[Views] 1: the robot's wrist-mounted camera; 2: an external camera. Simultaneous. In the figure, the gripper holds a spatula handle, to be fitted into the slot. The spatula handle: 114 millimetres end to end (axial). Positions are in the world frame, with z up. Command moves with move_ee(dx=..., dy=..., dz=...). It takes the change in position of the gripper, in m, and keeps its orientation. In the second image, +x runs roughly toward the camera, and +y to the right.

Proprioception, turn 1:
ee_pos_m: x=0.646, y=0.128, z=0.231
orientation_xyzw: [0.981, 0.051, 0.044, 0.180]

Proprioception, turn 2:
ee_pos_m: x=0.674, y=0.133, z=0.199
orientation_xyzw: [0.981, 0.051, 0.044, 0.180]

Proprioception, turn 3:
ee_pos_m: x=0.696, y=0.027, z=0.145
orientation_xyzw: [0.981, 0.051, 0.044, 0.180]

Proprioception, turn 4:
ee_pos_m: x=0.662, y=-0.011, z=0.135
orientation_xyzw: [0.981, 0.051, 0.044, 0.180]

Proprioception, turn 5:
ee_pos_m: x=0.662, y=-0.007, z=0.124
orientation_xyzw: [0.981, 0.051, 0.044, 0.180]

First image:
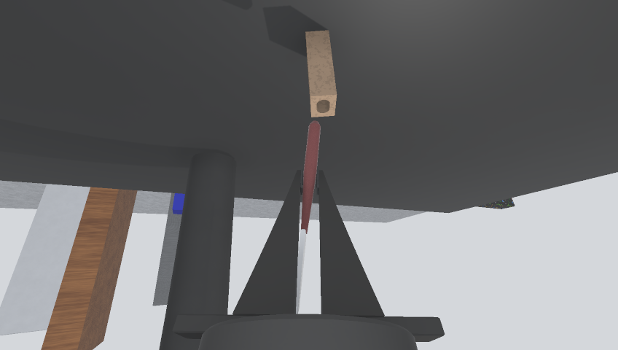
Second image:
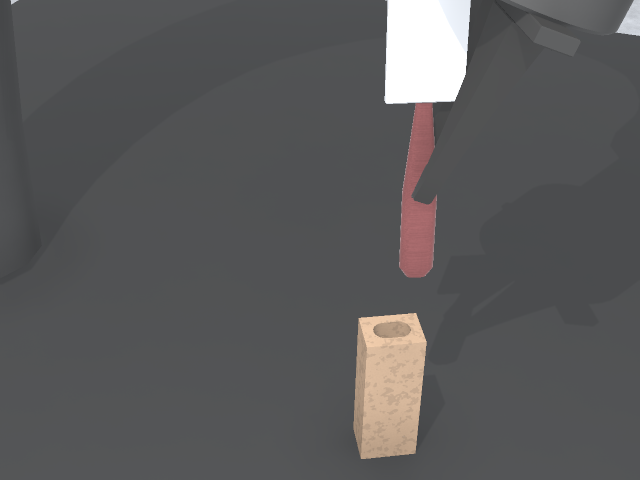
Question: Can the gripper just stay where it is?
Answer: move_ee(dx=0.000, dy=0.000, dz=0.000)
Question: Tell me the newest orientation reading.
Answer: [0.981, 0.051, 0.044, 0.180]
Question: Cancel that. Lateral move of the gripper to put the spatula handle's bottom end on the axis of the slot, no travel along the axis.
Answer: move_ee(dx=0.009, dy=-0.009, dz=0.000)
